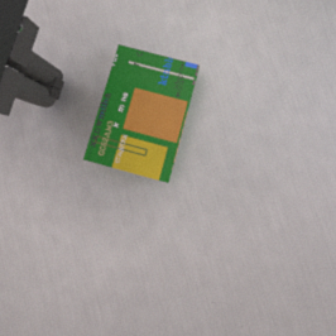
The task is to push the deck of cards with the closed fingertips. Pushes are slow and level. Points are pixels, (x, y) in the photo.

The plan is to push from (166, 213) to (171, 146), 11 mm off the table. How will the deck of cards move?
It slides, and turns counterclockwise by about 20° (seen from above).
